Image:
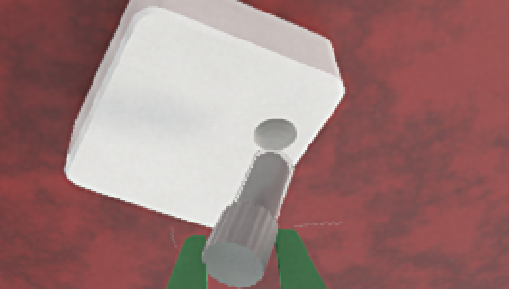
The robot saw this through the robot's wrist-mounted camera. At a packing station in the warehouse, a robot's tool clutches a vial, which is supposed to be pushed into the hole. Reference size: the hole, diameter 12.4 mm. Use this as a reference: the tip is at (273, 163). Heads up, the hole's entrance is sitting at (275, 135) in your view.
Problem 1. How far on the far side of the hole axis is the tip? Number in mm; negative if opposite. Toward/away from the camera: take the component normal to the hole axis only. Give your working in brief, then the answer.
Tip at (273, 163), hole at (275, 135)
Gap along the axis ≈ 13.3 mm
Pushed straight in, it lands at (269, 131)
Its miss has a component of 4.1 px to the near side
Scale that way ≈ 2.69 px/mm
Offset = 4.1 / 2.69 = 1.5 mm
Final answer: -1.5

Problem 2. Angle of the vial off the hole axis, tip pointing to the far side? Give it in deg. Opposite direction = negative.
9

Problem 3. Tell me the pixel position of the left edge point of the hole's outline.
(253, 138)

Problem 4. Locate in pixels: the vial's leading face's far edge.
(274, 179)

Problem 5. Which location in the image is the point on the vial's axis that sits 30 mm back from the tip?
(243, 238)

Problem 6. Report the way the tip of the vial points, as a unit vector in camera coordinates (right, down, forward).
[0.27, -0.39, 0.88]

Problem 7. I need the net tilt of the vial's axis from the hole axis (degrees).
19°
